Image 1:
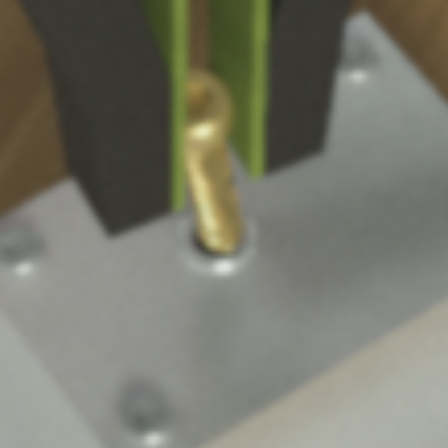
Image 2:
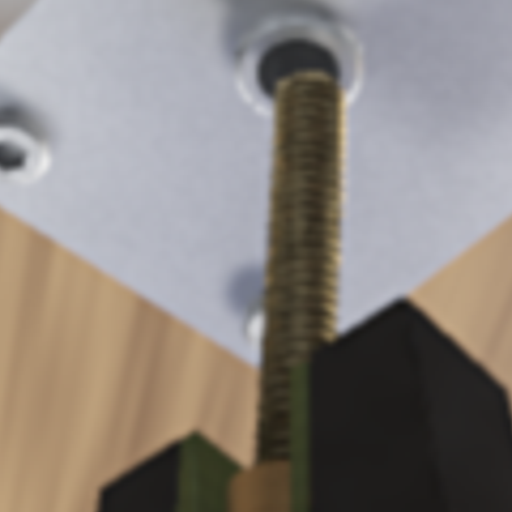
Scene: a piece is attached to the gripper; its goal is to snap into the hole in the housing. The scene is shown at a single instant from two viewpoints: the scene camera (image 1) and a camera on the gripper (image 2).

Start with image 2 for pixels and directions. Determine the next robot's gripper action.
Swing the piece's rear end 11.5° toward the viewer, pivoting on its tip. Move the piece 1 mm to the left. Then guide it straight in.
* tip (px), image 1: [222, 230]
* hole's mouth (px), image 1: [215, 234]
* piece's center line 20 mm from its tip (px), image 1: [205, 158]
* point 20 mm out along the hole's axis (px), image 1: [212, 131]
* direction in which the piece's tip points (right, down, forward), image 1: [0.10, 0.49, 0.87]
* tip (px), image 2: [310, 95]
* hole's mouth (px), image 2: [298, 74]
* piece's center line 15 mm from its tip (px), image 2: [302, 276]
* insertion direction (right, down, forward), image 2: [0.02, -0.75, 0.66]
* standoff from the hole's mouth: 2 mm
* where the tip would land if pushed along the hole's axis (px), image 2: [311, 79]
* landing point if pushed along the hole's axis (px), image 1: [222, 239]
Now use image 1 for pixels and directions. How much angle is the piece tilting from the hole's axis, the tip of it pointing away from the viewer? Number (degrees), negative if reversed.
10.8
